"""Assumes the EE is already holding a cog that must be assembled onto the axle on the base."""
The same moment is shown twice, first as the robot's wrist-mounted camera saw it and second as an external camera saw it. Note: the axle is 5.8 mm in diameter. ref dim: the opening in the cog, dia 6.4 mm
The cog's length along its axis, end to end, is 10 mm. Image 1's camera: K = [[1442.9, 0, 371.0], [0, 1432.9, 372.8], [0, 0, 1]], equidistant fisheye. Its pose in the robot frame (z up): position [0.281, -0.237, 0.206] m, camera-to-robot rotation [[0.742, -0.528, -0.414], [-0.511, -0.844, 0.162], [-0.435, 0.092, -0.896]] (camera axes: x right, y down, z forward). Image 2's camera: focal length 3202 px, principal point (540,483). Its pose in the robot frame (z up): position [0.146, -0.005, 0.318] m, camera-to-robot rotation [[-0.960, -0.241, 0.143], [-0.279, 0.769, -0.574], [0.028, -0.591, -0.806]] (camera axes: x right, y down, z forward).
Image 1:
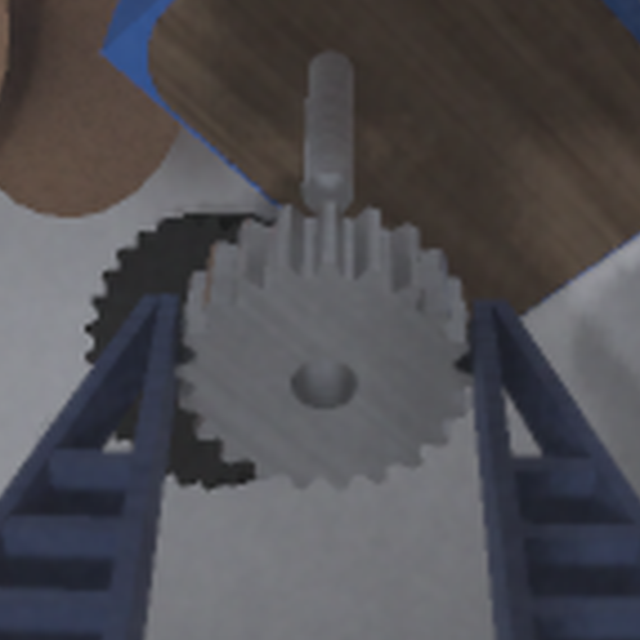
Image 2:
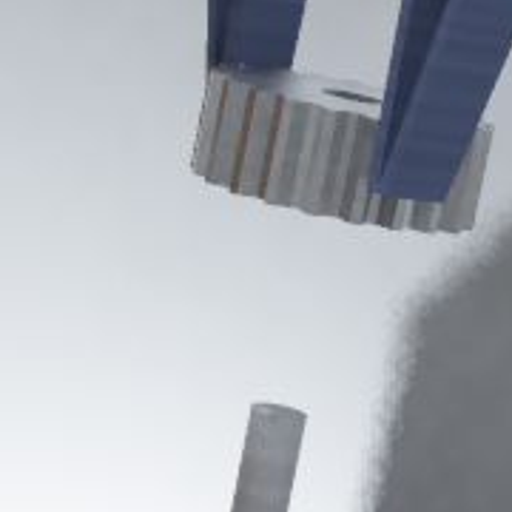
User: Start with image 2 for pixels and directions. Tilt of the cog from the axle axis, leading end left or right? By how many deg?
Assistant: 0°
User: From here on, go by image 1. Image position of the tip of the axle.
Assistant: (327,194)
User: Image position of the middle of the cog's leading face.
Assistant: (325,320)
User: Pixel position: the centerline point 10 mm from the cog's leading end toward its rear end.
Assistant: (324,382)
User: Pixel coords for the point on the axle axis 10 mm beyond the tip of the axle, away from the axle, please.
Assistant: (326,242)
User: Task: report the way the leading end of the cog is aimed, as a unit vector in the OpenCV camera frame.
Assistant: [-0.01, -0.63, 0.77]
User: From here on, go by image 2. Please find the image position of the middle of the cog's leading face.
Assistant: (332,197)
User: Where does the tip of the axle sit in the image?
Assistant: (279,410)
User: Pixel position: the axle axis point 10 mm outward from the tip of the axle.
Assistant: (297,315)
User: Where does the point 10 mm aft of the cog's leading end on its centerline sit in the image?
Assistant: (352,100)
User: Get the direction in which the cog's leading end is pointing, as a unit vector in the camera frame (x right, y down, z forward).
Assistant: [-0.21, 0.95, 0.22]
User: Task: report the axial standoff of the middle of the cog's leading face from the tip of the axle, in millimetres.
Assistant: 22
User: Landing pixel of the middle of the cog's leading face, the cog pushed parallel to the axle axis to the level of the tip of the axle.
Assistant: (290,411)
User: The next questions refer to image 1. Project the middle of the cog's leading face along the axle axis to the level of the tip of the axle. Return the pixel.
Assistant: (328,204)
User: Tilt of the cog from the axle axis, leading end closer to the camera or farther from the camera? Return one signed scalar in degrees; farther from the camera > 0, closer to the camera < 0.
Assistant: 0
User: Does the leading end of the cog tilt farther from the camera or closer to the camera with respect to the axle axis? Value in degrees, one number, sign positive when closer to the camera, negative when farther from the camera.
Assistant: 0
